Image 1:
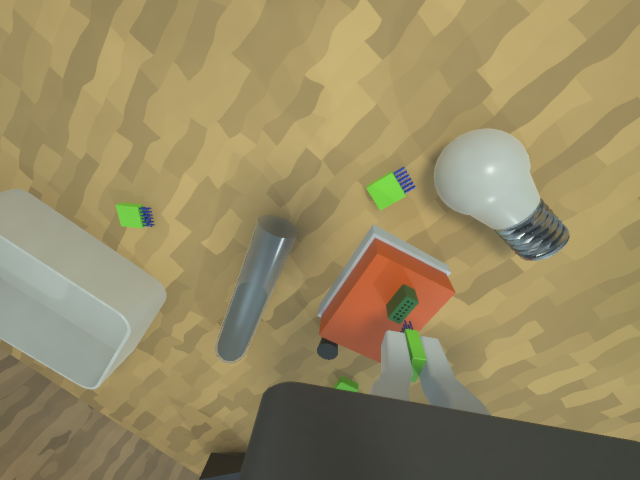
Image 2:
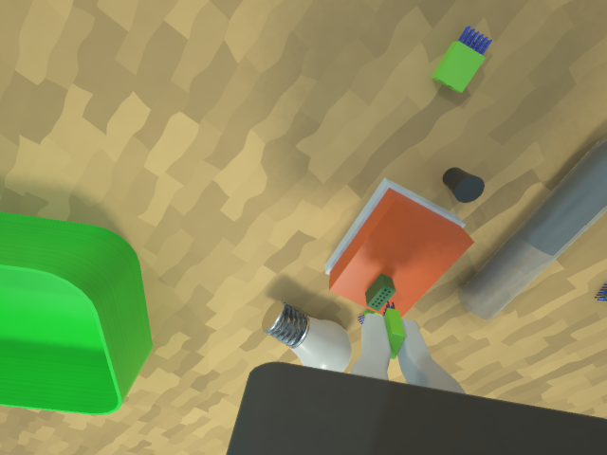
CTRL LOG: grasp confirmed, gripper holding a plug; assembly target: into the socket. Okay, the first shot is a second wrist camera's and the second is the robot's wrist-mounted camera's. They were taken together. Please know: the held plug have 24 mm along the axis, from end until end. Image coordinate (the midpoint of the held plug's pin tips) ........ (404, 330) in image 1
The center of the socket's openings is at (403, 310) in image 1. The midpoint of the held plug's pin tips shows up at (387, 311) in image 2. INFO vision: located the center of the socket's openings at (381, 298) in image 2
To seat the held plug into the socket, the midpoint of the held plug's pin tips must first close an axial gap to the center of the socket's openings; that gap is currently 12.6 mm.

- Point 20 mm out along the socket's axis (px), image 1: (409, 337)
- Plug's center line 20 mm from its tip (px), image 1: (412, 362)
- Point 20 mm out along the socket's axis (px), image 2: (386, 324)
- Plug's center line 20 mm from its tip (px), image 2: (392, 339)
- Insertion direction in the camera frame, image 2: [0.09, -0.46, 0.88]
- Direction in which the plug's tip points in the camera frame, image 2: [0.14, -0.43, 0.89]
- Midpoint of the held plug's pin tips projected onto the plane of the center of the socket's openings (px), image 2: (383, 295)
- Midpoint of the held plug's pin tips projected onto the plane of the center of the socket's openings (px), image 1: (400, 313)

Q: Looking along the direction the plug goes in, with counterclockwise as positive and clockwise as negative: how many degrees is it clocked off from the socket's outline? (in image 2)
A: 19.0°

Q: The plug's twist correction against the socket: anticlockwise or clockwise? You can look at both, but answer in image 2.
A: The twist correction is clockwise.

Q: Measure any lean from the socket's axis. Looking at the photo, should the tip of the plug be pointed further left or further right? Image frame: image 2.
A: It should be pointed further left.

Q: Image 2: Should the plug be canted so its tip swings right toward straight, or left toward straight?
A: Left

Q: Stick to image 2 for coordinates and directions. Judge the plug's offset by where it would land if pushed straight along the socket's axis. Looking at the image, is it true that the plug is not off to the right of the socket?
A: No

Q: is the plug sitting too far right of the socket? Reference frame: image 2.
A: yes

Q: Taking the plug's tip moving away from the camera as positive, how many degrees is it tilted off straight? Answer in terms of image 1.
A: -2.8°
